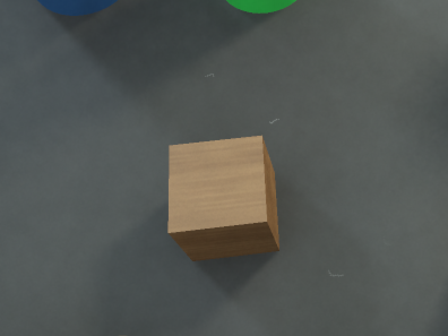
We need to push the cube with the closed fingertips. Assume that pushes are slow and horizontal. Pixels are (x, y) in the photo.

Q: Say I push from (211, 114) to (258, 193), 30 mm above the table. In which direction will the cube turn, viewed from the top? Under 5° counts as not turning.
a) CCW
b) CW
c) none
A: b
